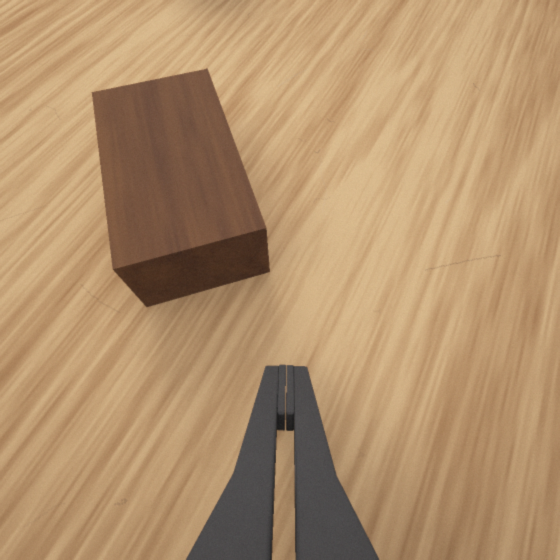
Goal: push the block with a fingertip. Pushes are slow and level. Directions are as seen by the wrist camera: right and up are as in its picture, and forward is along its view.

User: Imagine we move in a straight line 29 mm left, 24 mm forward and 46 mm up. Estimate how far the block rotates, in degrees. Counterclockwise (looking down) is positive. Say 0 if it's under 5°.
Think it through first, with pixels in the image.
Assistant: The push goes from [286, 372] to [216, 246].
In the image, it goes mostly up.
The center of mass is at [179, 180]. Projected to the push's height, it's at [181, 188].
The push's line passes through the center of mass.
Pushing up, through the center of mass, slides it with almost no turn.
Answer: 0
